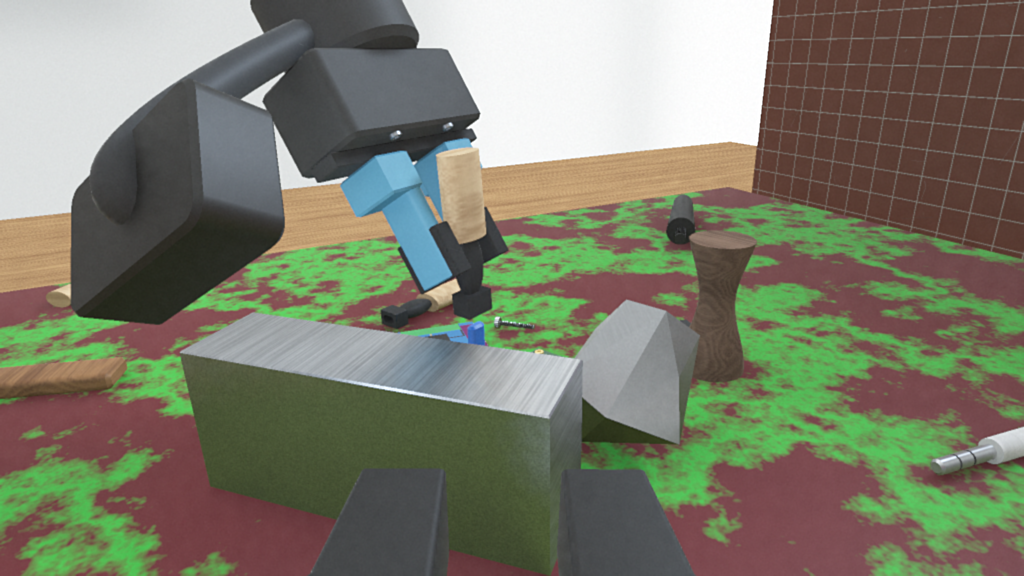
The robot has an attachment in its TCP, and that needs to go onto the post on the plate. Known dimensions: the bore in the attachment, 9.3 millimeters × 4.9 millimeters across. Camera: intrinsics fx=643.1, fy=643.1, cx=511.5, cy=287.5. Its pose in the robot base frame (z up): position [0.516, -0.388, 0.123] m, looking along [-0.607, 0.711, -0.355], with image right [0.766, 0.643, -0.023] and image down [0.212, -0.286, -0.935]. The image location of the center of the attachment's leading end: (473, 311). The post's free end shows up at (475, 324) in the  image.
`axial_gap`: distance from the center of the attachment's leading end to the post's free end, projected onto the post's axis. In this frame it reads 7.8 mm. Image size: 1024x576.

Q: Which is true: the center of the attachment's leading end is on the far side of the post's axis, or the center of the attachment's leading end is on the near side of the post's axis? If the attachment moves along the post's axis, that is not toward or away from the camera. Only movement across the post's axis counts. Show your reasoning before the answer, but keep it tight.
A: Lower end at (473, 311), post at (475, 324)
Gap along the axis ≈ 7.8 mm
Pushed straight on, it lands at (474, 328)
Its miss has a component of 3.9 px to the near side
Scale that way ≈ 0.92 px/mm
Offset = 3.9 / 0.92 = 4.2 mm
Answer: Near side
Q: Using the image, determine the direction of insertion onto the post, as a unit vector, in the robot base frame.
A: [0.00, 0.00, -1.00]
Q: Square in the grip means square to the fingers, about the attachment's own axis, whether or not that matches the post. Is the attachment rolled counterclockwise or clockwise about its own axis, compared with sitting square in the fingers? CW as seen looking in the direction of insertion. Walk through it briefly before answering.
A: Across its lower end, its midline runs from (461, 317) to (485, 306)
Square in the fingers, that would run from (463, 318) to (482, 305)
So it's rolled about 11° clockwise
Answer: Clockwise
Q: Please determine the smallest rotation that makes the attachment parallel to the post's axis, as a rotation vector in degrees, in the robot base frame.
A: [-2, 1, 0]
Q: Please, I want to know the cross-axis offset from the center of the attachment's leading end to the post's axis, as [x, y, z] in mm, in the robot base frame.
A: [-2.4, 3.6, 0.0]
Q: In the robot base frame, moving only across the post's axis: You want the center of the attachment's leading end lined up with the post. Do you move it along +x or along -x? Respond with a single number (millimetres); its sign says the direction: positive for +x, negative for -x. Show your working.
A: Move right ≈ 0.8 mm, along [0.72, 0.70, 0.00]
Move to the far side ≈ 4.3 mm, along [-0.70, 0.72, 0.00]
x: 0.8 × 0.72 + 4.3 × -0.7 = -2.4 mm
Answer: -2.4
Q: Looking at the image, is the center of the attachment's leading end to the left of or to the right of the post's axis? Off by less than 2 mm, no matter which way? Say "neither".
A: neither
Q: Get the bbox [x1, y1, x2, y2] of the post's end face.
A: [469, 321, 481, 326]
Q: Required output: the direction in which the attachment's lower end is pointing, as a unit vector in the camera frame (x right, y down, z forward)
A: [0.07, 0.92, 0.37]
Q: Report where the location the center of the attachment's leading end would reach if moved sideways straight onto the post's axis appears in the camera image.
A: (474, 307)
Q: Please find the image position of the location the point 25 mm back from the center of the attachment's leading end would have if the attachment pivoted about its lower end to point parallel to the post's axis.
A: (470, 257)
